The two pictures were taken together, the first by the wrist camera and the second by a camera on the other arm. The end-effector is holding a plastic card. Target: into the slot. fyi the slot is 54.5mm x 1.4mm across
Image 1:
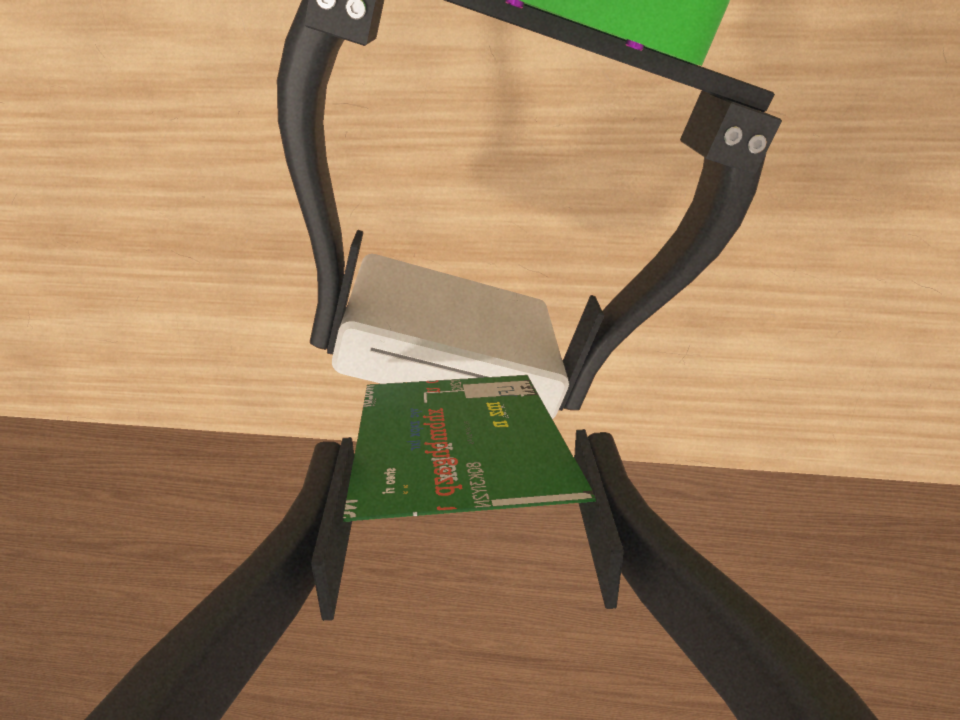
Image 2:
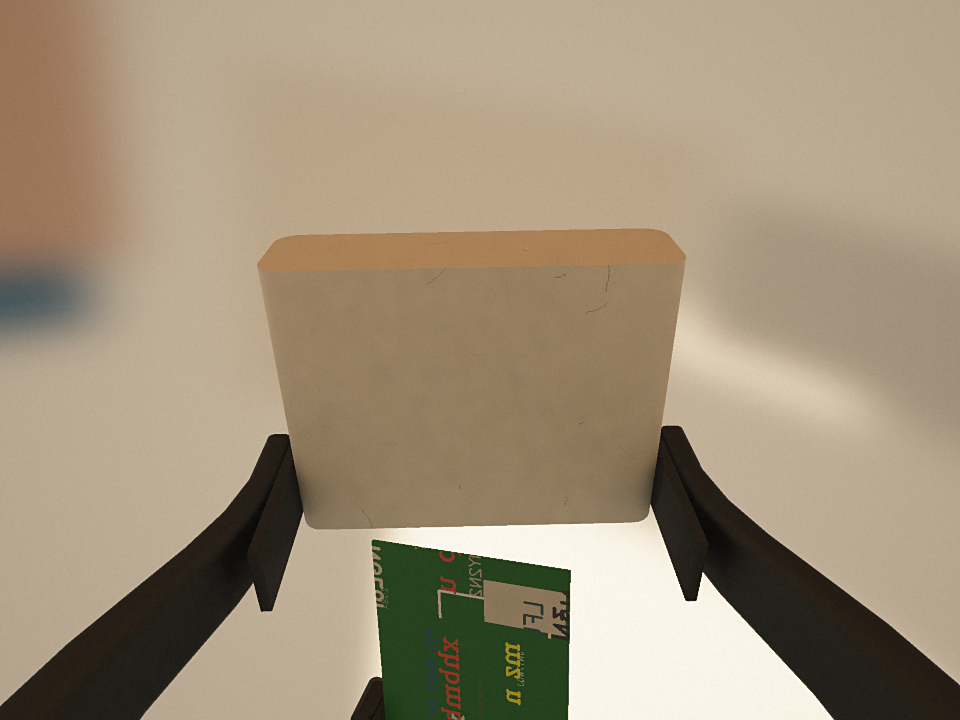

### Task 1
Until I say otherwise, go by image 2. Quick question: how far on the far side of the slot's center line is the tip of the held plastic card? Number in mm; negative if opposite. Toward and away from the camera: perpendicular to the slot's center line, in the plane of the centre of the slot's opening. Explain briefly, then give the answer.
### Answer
Image 2: tip at (466, 554), slot at (465, 509)
Image 1: tip at (448, 380), slot at (446, 368)
Let g be the gap along the axis, d the offset away from image 2's camera, and s the offset to the right in image 2
s ≈ 0.0 mm
In image 2 it looks 11.3 mm out along the axis: 0.74 g - 0.67 d = 11.3
In image 1 it looks 4.1 mm out along the axis: 0.5 g + 0.83 d + 0.24 s = 4.1
Solving: g = 12.8 mm, d = -2.8 mm
So: -2.8

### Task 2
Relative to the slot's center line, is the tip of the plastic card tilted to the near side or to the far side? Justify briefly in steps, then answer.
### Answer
Tip at (466, 554)
50 mm back along its center line: (472, 711)
If it were straight, that would be at (470, 677)
The difference has a component of 36.6 px to the near side
At about 3.23 px/mm, that's 36.6 / 3.23 = 11.3 mm
Its back end leans asin(11.3 / 50) = 13° that way, so its tip points to the far side
So: Far side

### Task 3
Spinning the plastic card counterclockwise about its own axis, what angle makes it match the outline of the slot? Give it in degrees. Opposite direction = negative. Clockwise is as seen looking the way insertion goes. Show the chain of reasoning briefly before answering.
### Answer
Across its tip, its midline runs from (376, 540) to (565, 569)
Matched to the slot, that would run from (367, 557) to (565, 551)
So it's rolled about 18° counterclockwise
So: -18
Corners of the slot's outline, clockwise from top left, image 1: (373, 348), (516, 384), (515, 387), (373, 351)
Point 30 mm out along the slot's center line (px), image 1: (445, 415)
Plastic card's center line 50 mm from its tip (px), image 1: (459, 441)
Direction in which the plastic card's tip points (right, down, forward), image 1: [-0.11, -0.29, 0.95]
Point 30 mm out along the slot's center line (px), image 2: (468, 592)
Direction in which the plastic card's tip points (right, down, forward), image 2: [-0.02, -0.96, -0.28]
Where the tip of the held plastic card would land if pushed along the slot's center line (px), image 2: (465, 516)
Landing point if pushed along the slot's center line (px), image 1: (448, 361)
